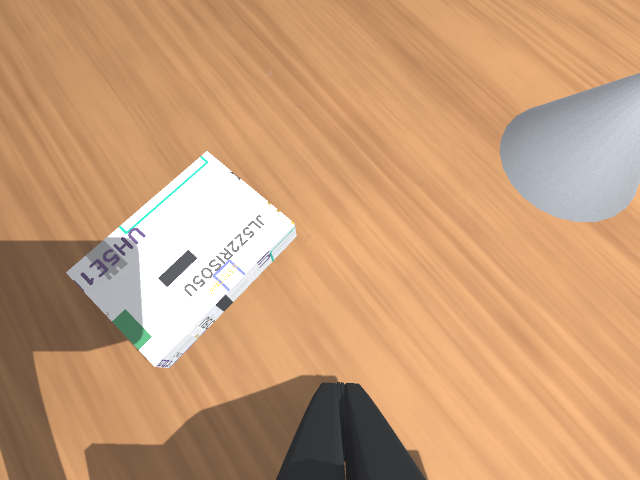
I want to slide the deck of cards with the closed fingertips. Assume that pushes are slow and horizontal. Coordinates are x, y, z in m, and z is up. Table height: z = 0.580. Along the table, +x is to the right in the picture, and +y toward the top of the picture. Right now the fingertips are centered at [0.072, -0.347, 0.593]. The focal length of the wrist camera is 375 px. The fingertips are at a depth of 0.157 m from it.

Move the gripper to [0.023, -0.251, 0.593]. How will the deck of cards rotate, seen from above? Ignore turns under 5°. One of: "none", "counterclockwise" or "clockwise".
counterclockwise
